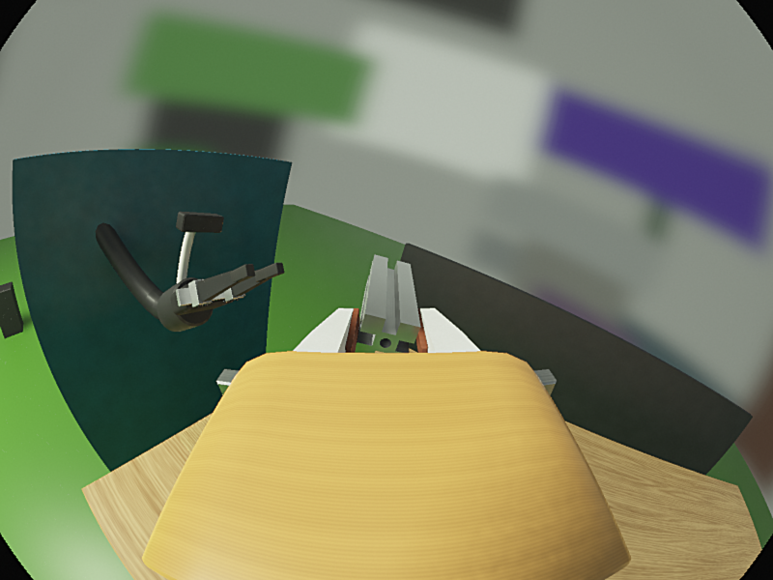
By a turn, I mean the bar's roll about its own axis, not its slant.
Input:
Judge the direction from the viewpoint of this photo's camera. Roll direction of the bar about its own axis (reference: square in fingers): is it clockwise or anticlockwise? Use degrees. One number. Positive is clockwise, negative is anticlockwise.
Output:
+15

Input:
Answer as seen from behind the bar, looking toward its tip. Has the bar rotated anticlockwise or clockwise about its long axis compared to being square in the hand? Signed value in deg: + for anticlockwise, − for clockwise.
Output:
-15

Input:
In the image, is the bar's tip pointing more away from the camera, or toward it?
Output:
away
